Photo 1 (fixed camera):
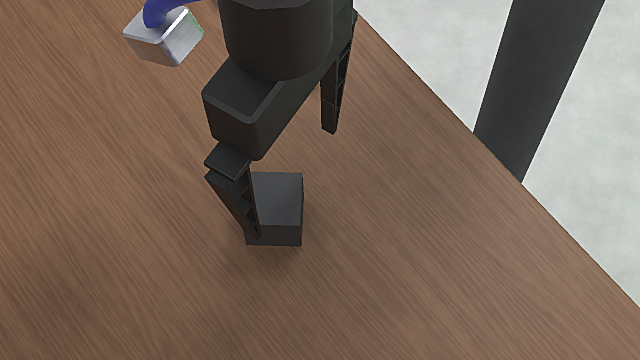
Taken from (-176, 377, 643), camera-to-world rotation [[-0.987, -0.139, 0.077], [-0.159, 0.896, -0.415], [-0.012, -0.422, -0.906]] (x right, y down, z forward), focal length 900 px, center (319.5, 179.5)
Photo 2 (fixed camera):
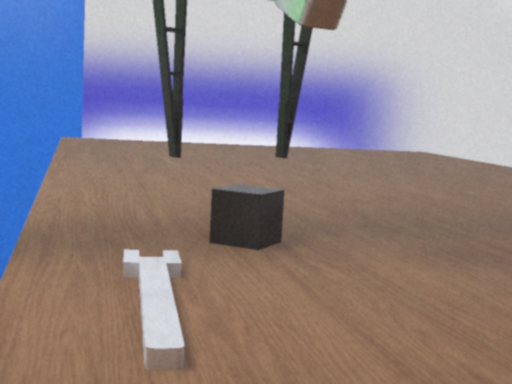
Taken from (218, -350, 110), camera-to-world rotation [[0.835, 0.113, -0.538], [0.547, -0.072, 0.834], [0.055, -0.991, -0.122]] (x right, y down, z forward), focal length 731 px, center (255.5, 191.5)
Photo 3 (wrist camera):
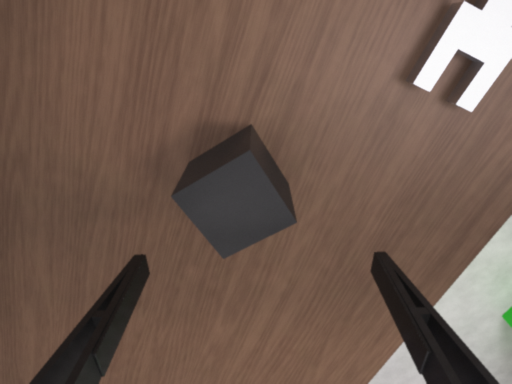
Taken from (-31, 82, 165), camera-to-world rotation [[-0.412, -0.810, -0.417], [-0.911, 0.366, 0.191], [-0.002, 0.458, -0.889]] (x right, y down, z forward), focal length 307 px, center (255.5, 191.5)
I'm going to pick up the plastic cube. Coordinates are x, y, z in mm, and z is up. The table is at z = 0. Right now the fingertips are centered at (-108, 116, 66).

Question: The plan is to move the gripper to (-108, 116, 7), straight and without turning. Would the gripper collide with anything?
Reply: No.

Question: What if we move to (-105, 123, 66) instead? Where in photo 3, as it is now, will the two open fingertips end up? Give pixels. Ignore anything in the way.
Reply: (128, 264) and (351, 262)

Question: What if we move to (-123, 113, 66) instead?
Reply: (173, 287) and (387, 285)
